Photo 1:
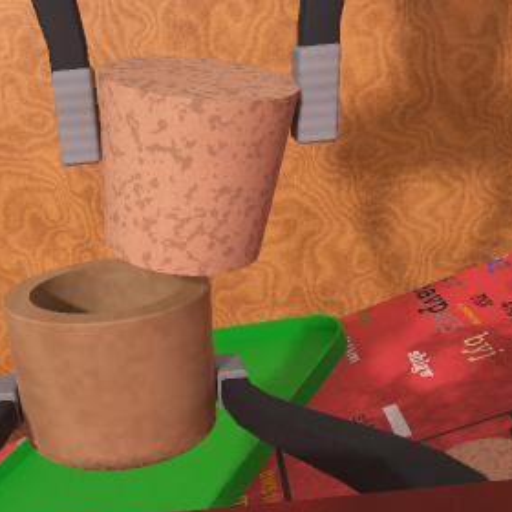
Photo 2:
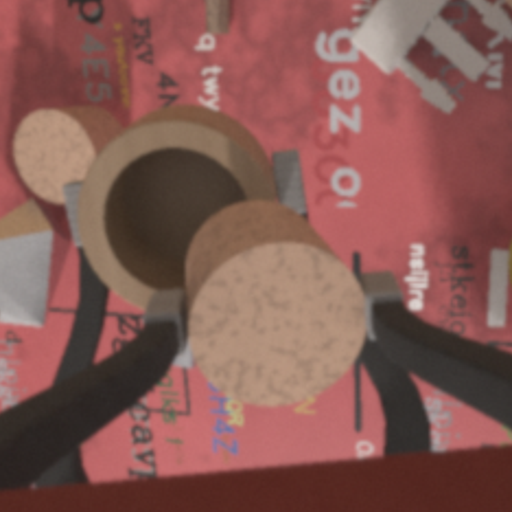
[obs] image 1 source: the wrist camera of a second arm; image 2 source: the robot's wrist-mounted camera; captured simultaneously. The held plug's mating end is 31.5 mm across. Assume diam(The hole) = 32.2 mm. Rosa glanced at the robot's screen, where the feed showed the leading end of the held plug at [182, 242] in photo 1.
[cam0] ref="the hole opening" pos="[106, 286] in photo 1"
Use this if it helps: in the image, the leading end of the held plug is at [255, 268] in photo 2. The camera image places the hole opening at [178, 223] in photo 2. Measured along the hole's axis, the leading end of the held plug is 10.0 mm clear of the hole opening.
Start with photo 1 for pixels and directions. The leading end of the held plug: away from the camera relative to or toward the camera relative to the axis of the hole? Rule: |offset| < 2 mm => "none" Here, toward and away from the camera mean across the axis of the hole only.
toward

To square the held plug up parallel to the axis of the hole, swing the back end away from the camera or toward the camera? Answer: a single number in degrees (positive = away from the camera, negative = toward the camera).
8

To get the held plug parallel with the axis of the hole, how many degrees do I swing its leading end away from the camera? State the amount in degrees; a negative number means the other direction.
-8

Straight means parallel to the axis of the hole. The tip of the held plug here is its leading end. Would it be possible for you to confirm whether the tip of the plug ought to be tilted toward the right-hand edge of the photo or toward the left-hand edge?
It ought to be tilted toward the right-hand edge.

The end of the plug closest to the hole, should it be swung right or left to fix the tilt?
It should be swung right.
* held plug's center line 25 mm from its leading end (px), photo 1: [196, 100]
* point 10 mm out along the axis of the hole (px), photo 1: [100, 238]
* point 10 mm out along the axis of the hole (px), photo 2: [173, 234]
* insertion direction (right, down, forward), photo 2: [-0.05, -0.40, 0.92]
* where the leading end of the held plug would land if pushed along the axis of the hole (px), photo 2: [256, 255]
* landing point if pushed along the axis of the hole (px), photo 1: [185, 293]

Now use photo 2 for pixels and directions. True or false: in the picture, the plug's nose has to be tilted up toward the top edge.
False

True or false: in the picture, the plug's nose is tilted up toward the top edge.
True
